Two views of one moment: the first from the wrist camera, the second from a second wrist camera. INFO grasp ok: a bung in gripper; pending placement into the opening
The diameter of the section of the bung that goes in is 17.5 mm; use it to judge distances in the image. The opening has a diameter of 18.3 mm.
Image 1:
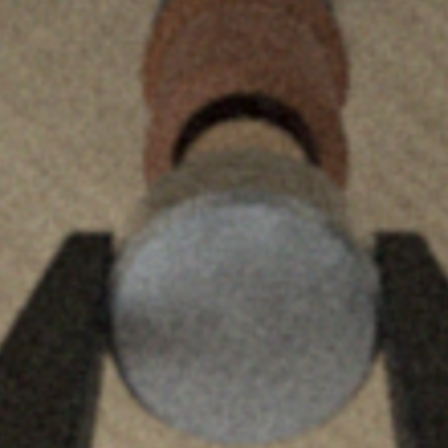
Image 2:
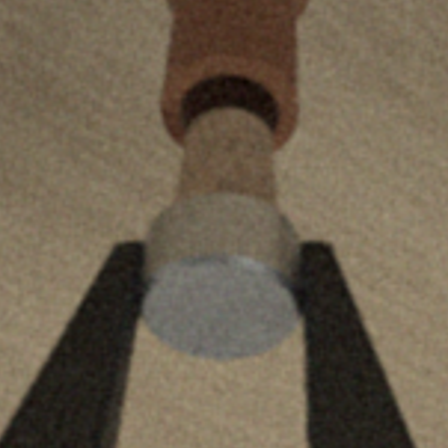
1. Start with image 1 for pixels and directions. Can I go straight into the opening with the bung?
Yes. It's lined up and straight, so push it straight in.
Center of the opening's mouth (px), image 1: x=246, y=164
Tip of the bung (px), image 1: x=244, y=183
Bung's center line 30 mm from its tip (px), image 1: x=244, y=288
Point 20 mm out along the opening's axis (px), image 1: x=246, y=223
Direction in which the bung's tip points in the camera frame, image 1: [0.00, -0.25, 0.97]
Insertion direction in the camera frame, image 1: [0.00, -0.25, 0.97]
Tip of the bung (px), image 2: x=229, y=142
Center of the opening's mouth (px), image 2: x=229, y=115
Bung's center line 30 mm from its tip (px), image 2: x=222, y=271
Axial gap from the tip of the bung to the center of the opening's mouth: 7 mm
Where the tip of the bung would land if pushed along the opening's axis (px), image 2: x=230, y=115
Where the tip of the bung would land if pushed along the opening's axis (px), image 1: x=244, y=163
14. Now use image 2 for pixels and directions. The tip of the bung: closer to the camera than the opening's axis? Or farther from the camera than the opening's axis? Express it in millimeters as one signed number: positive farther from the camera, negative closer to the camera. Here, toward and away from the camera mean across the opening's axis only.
0
